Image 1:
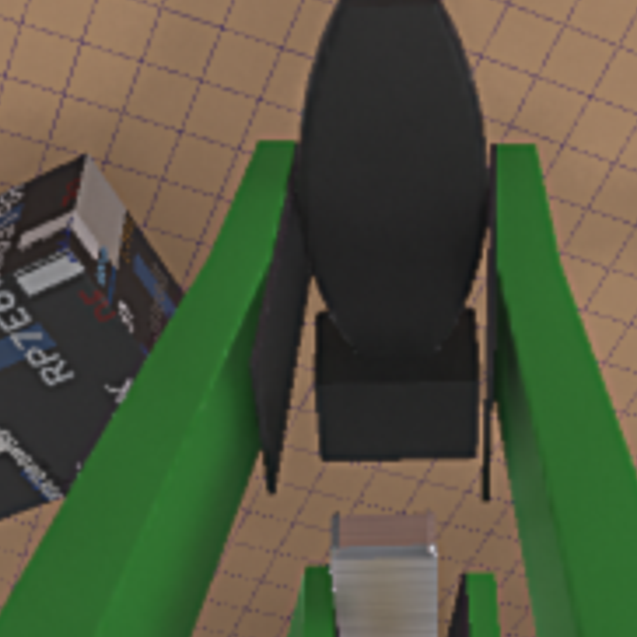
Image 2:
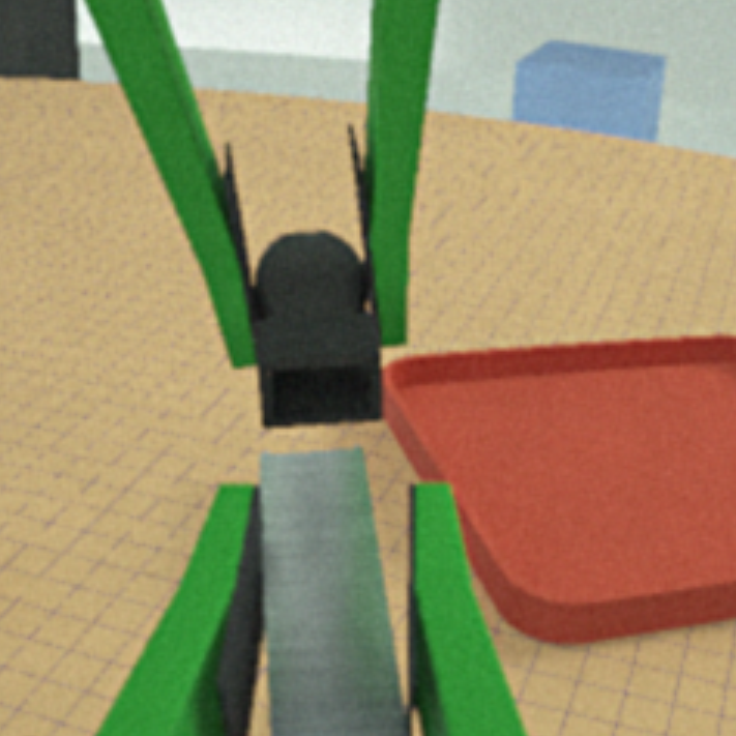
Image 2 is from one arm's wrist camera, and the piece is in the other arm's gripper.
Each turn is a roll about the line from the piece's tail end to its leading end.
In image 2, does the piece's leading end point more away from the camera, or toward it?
Toward
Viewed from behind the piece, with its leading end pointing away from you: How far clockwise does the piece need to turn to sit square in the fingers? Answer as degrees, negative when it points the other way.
5
